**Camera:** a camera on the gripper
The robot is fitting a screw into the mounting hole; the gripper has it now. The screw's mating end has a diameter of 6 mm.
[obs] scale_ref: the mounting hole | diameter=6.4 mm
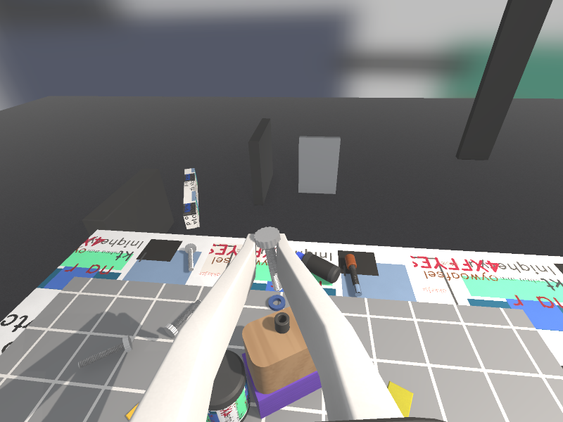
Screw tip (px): [278, 287]
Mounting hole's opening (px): [281, 318]
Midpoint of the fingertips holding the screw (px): [266, 248]
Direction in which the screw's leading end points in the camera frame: [0.14, 0.84, 0.52]
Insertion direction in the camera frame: [0.02, 0.83, 0.56]
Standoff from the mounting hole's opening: 41.3 mm
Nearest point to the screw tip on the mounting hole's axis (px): [280, 279]
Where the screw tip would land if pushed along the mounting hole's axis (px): [279, 327]
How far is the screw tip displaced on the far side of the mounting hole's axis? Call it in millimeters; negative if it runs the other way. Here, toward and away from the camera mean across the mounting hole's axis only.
-7.3
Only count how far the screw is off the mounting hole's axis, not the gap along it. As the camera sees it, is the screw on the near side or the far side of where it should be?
the near side
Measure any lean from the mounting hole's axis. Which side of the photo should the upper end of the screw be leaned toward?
The right.
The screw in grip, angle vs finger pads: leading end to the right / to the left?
Right
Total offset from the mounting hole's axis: 7.5 mm
